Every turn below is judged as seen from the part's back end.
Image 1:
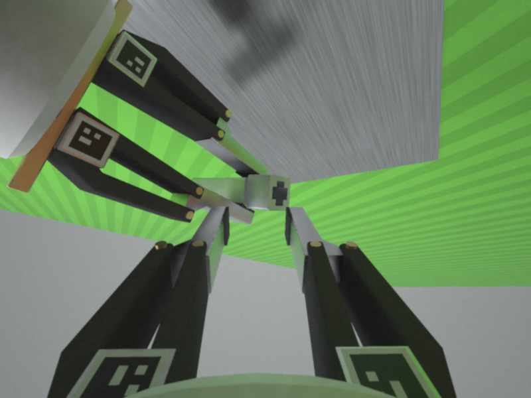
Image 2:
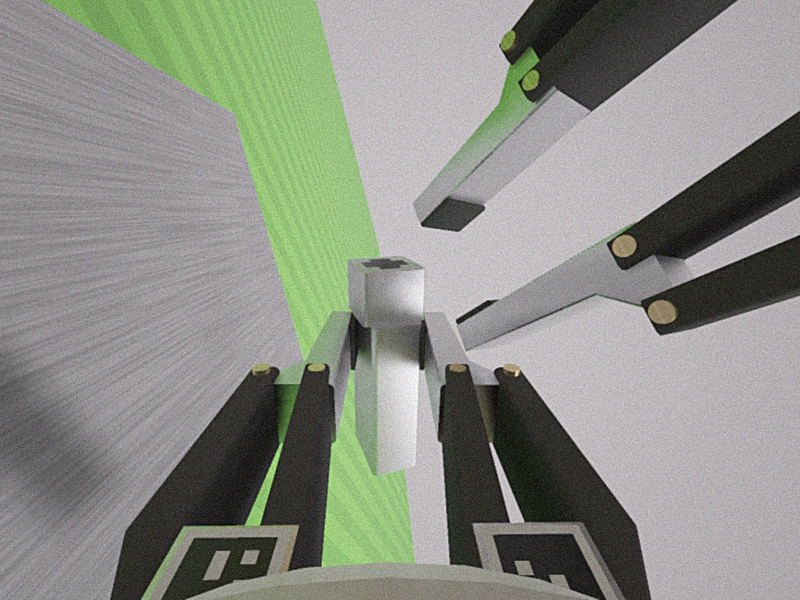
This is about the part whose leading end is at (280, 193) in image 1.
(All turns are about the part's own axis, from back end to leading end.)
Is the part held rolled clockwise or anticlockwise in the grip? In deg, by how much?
20° clockwise

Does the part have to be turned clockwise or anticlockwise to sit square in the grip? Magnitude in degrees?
20° anticlockwise
